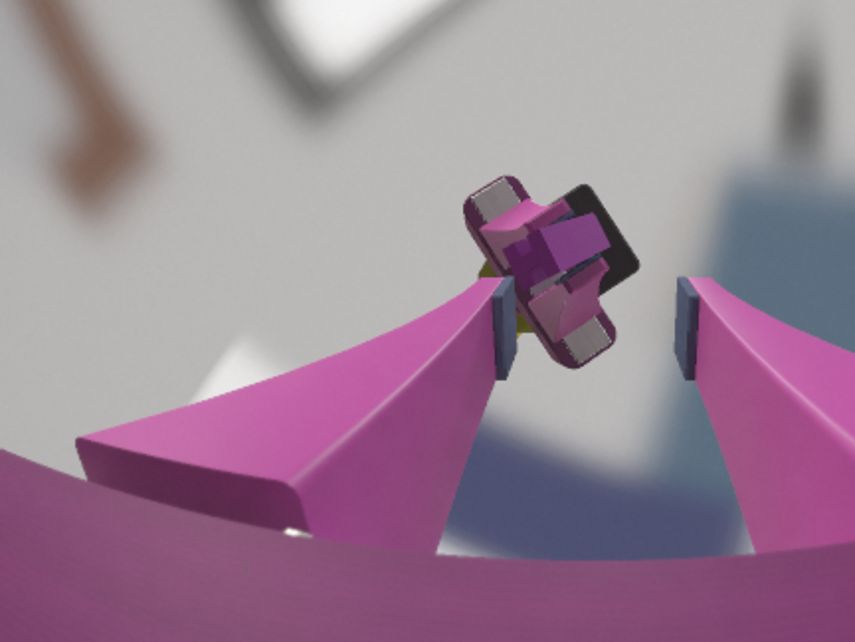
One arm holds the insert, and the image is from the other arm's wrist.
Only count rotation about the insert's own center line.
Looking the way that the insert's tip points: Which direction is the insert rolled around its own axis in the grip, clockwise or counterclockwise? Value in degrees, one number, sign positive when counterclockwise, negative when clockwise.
6
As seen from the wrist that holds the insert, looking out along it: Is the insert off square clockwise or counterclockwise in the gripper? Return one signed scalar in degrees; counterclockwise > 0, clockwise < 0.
6
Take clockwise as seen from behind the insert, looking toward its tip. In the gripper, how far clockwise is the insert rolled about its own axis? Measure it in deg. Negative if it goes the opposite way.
-6
